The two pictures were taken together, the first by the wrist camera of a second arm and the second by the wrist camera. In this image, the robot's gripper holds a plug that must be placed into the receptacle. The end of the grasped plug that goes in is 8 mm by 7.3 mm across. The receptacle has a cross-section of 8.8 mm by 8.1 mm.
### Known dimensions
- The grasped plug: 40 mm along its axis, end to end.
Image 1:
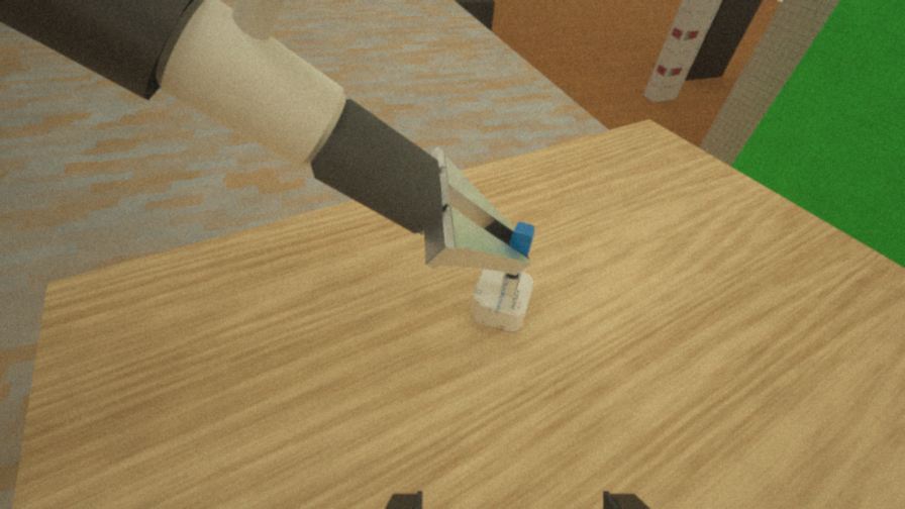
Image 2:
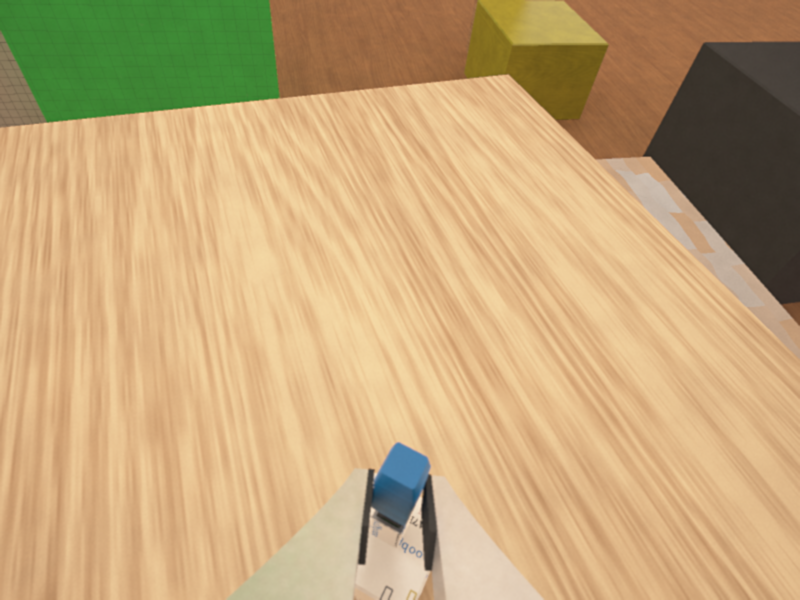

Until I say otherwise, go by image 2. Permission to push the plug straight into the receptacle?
Yes. It's lined up and straight, so push it straight in.
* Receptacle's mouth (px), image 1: [513, 273]
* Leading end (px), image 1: [513, 273]
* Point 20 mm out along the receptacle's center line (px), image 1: [518, 252]
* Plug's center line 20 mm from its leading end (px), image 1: [518, 252]
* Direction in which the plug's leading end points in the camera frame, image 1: [-0.07, 0.69, 0.72]
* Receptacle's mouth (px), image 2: [393, 511]
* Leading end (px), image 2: [393, 510]
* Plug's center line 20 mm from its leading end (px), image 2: [398, 490]
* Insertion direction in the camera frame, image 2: [-0.09, 0.64, 0.76]
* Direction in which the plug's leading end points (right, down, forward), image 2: [-0.09, 0.64, 0.76]
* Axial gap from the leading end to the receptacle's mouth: 0 mm
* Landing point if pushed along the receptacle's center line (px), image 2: [393, 511]
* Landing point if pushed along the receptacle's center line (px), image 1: [513, 273]

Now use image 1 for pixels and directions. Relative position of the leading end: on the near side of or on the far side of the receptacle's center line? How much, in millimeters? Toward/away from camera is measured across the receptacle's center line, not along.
0 mm

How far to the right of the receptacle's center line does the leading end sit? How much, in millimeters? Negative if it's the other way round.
0

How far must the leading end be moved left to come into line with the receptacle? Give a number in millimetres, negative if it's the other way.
0
